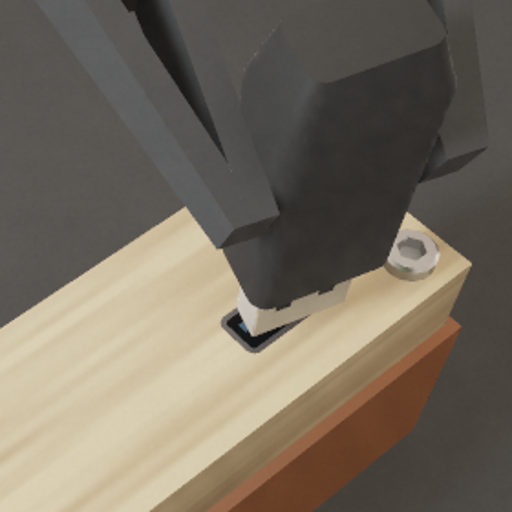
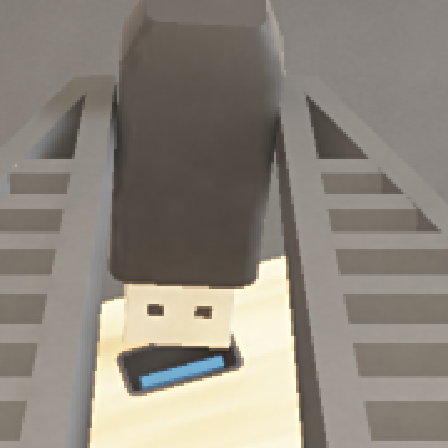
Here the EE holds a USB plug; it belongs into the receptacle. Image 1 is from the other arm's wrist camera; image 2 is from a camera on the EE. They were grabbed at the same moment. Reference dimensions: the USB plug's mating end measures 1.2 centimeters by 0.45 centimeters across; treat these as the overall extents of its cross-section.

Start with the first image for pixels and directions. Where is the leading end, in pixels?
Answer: [290, 304]
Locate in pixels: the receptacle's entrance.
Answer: [277, 308]
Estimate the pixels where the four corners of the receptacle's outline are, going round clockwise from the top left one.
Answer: [224, 322], [299, 268], [329, 294], [253, 350]
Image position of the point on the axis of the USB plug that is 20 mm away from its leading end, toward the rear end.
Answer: [314, 212]
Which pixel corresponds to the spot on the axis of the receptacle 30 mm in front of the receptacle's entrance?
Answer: [314, 129]
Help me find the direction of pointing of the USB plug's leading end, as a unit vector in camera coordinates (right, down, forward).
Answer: [0.03, 0.39, 0.92]
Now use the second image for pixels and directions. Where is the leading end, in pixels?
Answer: [176, 331]
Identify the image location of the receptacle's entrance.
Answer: [180, 360]
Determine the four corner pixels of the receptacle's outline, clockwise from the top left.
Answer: [121, 357], [225, 329], [239, 364], [133, 393]
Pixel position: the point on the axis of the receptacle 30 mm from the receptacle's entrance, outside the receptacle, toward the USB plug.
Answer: [178, 187]
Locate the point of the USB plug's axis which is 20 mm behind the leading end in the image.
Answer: [188, 201]
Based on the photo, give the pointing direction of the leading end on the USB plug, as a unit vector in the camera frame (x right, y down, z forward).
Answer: [-0.07, 0.81, 0.58]
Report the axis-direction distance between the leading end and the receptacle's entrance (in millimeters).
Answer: 3.0
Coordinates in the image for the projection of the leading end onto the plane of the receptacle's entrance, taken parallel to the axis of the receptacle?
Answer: [176, 347]
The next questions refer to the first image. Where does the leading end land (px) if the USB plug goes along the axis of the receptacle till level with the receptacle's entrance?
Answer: [287, 319]
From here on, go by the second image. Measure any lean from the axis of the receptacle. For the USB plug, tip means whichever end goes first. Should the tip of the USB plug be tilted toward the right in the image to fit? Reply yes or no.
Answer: yes
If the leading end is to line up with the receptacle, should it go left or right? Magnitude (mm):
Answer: 0.4 mm right
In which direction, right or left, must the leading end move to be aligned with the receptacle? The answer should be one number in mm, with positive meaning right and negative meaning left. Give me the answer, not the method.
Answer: 0.4
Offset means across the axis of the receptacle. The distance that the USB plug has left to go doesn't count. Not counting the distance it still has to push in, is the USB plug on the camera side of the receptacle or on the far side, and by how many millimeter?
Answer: On the far side, 1.8 mm.
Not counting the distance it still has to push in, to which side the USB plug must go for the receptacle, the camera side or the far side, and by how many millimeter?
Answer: To the camera side, 1.8 mm.
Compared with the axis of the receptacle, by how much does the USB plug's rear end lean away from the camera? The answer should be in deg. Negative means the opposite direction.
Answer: 7
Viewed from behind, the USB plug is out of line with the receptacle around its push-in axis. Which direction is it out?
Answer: Clockwise
